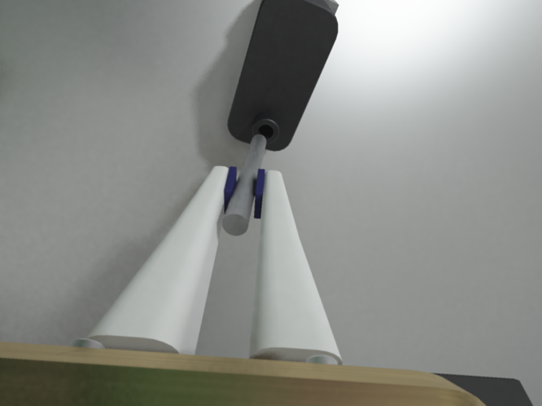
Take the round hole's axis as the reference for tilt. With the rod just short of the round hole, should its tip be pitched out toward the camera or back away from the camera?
Out toward the camera

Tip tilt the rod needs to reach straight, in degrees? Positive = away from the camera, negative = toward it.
-11°

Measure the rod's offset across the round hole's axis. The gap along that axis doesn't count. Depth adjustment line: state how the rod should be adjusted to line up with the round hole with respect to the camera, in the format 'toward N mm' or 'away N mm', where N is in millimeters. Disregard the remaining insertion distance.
toward 2 mm

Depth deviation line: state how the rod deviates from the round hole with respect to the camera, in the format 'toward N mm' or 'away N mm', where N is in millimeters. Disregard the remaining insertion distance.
away 2 mm

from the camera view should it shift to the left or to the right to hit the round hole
to the right

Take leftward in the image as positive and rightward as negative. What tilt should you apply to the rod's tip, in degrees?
2°

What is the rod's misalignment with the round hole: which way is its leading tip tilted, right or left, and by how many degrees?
Right, 2 degrees
